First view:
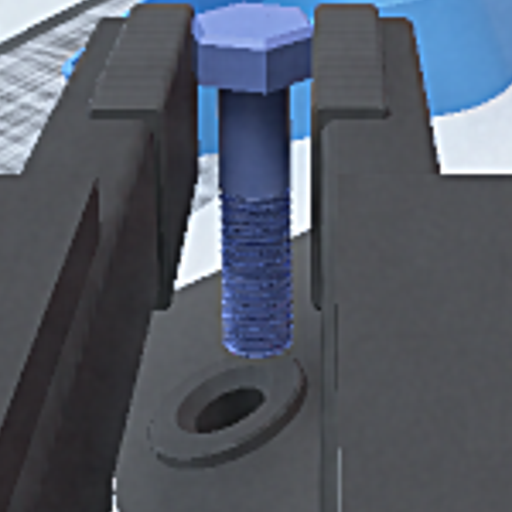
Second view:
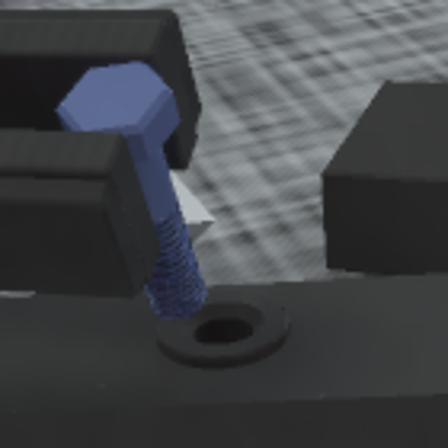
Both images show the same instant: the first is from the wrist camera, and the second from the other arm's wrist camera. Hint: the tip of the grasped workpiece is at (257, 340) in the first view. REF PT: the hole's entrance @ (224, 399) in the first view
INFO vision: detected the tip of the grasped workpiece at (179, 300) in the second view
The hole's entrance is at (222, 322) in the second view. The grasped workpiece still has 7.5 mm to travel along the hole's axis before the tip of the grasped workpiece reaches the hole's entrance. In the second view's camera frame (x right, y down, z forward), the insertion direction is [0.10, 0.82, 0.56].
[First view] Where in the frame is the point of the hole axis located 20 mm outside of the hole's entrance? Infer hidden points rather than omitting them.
(158, 252)
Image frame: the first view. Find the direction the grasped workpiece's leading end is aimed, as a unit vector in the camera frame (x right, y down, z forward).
[0.00, 0.96, 0.28]
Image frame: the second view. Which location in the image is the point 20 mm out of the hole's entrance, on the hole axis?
(209, 195)
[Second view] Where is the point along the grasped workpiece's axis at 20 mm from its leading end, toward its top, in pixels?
(146, 199)
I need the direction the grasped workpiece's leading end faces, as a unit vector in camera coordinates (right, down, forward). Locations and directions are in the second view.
[0.21, 0.57, 0.79]
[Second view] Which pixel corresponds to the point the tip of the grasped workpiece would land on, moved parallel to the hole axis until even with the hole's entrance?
(184, 347)
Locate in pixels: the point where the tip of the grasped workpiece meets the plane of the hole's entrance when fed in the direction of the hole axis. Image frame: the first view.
(282, 396)
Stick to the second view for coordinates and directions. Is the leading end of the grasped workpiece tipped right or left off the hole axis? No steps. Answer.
Right
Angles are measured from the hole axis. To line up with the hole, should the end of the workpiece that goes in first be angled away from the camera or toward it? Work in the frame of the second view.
toward
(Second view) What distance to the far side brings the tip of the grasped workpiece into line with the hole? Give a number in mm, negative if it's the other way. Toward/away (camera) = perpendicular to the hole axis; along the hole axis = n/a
6
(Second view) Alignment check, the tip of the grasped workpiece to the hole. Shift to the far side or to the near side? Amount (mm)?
6 mm to the far side
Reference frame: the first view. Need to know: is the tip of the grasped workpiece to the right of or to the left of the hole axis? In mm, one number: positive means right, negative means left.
6
